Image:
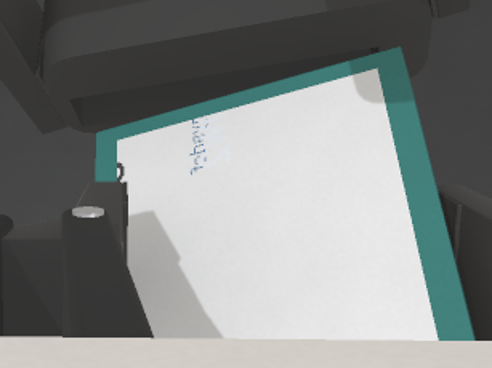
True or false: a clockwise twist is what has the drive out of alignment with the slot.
False
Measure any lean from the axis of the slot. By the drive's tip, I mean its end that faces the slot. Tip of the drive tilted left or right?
Right
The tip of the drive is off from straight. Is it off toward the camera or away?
away
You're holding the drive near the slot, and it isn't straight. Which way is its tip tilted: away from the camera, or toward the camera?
away
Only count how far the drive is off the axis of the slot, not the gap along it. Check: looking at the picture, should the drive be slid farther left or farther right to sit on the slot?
Farther left
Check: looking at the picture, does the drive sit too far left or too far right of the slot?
Too far right
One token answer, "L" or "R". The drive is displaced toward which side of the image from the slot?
R
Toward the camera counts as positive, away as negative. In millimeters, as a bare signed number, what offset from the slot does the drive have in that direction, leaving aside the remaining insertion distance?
2.0
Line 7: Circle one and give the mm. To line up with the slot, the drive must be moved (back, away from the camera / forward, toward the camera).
Back, away from the camera, 2.0 mm
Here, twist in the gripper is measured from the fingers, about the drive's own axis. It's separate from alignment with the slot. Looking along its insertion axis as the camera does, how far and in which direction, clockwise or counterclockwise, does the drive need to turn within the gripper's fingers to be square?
It needs to turn 26° clockwise in the fingers.
